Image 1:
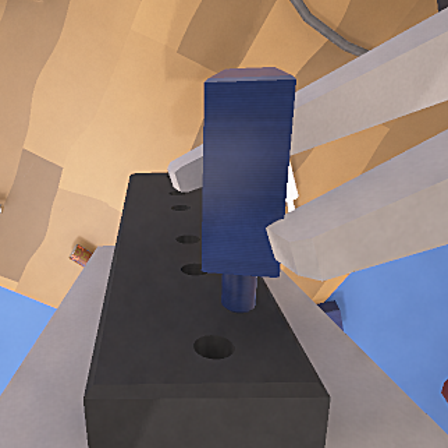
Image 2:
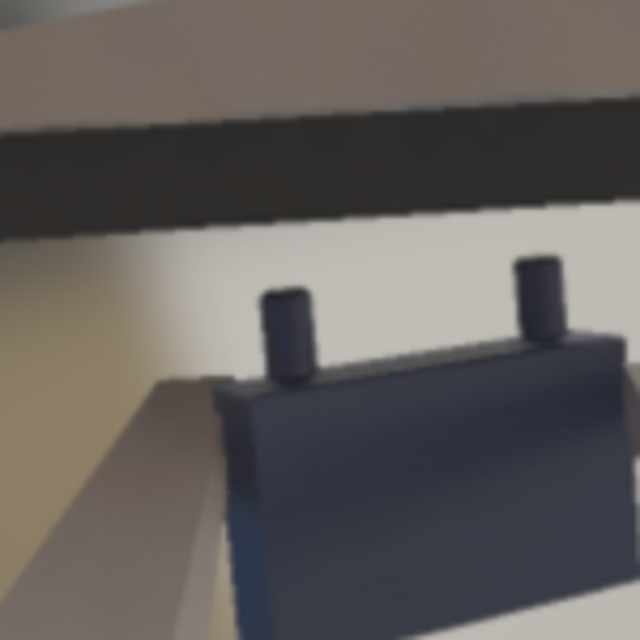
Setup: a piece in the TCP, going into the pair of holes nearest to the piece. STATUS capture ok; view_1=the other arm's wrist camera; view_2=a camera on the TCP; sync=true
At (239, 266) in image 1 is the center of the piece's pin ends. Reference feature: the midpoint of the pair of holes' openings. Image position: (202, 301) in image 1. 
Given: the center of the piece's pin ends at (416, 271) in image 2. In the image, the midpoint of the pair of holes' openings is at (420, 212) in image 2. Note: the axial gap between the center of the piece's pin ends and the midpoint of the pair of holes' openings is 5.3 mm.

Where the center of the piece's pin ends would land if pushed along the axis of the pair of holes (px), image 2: (413, 214)
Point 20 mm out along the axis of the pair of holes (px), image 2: (429, 413)
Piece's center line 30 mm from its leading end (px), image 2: (443, 585)

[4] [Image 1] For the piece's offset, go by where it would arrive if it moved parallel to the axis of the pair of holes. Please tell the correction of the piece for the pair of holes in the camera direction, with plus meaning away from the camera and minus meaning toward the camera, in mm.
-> -3.8 mm

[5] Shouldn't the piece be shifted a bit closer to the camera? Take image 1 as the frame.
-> Yes
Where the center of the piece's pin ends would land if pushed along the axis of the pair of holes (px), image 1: (239, 293)
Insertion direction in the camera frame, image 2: [-0.06, -0.99, -0.09]

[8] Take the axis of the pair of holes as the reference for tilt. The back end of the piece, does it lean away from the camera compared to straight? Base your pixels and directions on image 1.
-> No

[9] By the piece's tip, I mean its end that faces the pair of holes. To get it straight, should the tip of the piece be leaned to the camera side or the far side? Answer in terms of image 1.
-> Lean it 2.1° to the camera side.
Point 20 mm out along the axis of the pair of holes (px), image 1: (203, 190)

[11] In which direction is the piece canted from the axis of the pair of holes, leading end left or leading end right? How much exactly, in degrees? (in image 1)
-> Left, 0.8°

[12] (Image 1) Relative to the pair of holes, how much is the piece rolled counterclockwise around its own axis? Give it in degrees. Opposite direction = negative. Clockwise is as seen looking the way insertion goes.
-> -12.3

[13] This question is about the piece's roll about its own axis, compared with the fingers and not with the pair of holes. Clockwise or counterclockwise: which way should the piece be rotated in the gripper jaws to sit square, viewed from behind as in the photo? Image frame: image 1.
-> Counterclockwise

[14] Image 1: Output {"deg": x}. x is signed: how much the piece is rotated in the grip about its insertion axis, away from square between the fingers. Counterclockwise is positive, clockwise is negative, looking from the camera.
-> {"deg": -26.4}
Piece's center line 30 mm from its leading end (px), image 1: (248, 89)
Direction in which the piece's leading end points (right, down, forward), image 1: [0.05, 0.94, 0.35]
